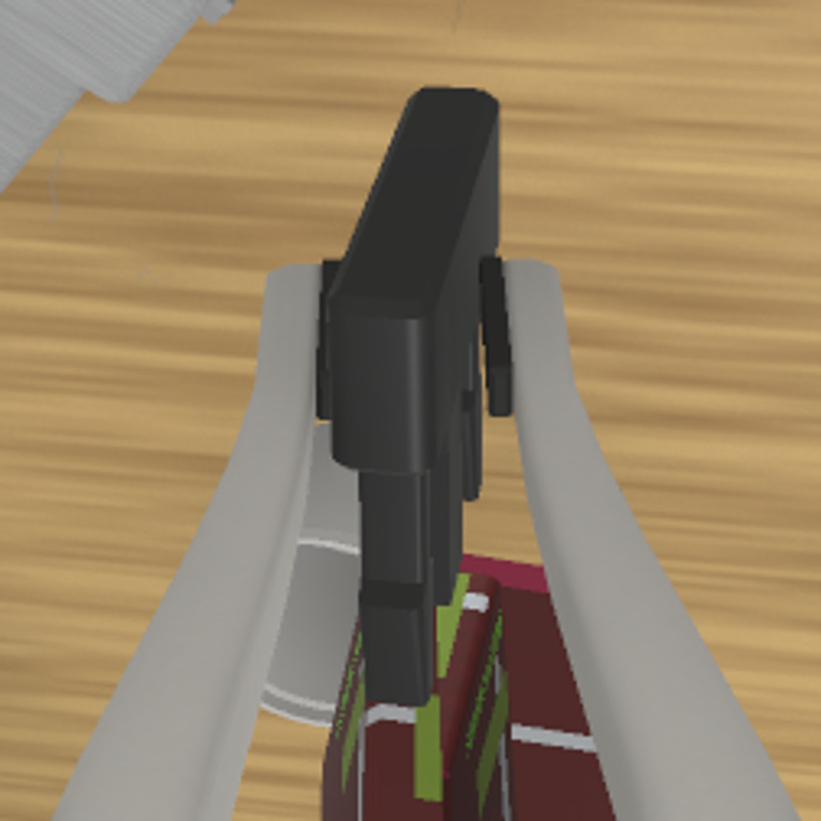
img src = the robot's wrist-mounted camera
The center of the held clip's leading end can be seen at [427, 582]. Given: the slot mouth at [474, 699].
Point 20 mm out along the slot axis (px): [523, 510]
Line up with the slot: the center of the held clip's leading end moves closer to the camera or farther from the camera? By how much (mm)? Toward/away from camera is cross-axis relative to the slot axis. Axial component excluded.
Farther, 1.9 mm
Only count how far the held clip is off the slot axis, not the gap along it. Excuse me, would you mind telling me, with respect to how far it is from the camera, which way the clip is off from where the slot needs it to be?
Too near the camera
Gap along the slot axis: 11.8 mm
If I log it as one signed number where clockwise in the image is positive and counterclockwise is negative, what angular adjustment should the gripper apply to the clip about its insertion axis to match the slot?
-10.7°
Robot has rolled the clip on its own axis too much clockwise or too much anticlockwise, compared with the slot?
clockwise
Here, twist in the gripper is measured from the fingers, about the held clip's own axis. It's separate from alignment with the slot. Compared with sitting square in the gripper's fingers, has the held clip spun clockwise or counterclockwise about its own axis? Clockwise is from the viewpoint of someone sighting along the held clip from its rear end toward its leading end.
Clockwise
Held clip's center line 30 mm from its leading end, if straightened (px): [501, 280]
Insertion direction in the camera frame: [-0.20, 0.93, 0.32]
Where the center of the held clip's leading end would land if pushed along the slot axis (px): [400, 692]
